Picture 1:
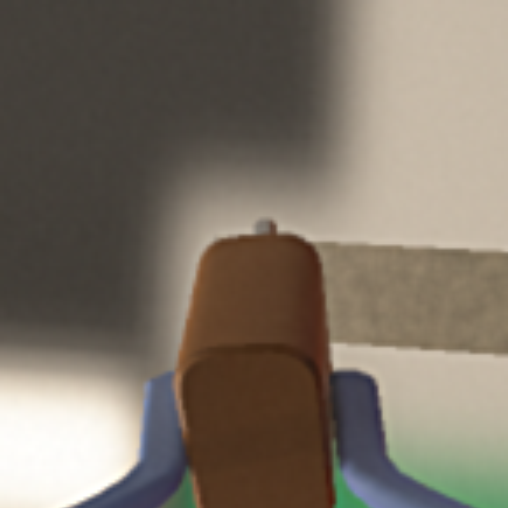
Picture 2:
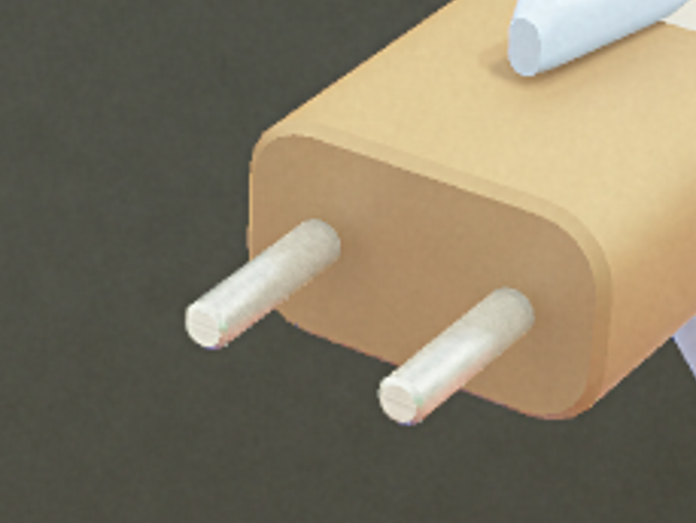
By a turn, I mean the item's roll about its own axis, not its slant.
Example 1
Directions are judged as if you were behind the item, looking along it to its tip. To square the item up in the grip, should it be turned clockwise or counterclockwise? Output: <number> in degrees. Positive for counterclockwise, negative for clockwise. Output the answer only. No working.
-6
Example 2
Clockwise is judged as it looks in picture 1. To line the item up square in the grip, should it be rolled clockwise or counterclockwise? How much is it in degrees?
6° clockwise
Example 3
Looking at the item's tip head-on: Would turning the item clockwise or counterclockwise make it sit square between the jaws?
counterclockwise
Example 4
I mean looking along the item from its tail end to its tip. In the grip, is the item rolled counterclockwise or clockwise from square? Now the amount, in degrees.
6° counterclockwise
